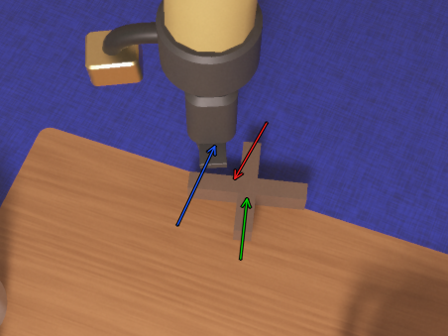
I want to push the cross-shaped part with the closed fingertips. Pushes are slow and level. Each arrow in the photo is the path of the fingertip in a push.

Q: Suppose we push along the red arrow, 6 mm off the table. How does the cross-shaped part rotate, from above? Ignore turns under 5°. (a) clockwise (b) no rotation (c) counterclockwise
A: c
